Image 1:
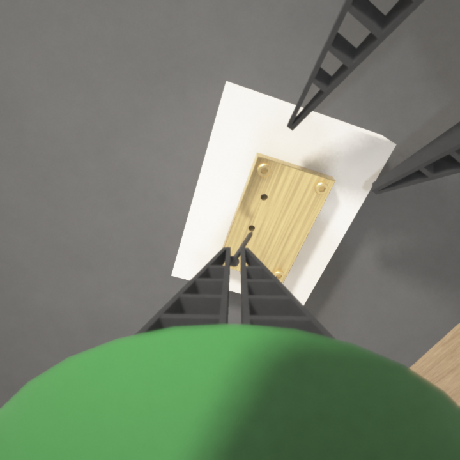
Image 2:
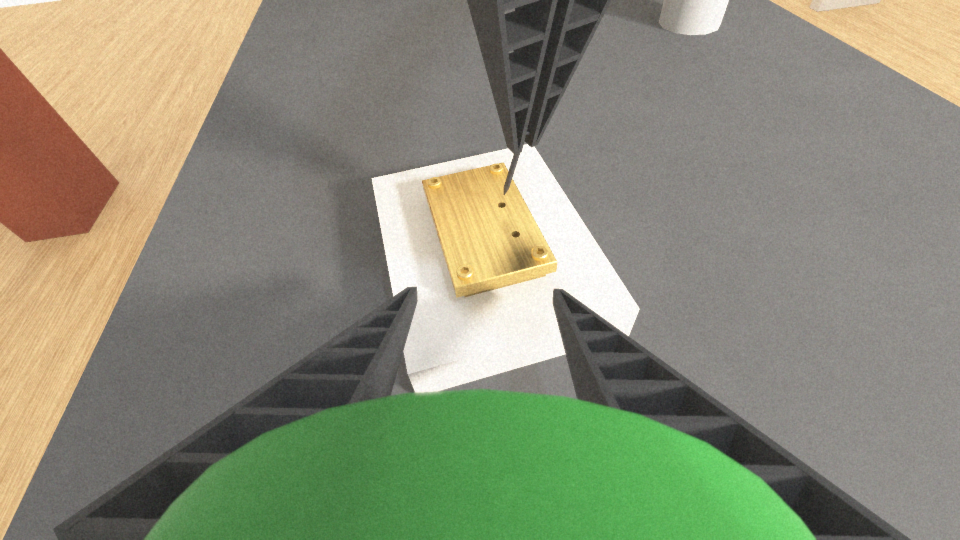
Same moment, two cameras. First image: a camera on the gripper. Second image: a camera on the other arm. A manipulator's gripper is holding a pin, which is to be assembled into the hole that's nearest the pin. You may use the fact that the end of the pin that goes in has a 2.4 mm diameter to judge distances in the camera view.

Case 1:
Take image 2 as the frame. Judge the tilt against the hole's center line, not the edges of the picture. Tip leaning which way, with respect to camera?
Toward the camera.
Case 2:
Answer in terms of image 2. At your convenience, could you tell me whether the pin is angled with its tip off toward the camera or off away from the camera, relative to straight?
Toward
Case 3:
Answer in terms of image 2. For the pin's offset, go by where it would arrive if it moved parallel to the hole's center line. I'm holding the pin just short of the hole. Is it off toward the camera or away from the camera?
It's off toward the camera.
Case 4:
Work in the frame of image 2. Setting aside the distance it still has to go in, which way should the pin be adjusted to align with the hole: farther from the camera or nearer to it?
Farther
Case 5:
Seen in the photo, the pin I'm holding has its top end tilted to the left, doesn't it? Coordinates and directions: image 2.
No
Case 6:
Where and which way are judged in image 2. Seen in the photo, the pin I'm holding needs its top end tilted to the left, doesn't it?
Yes
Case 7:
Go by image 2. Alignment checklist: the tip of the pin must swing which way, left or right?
right
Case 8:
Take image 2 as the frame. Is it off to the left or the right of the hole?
right
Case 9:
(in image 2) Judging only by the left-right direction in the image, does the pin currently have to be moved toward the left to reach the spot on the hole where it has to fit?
Yes
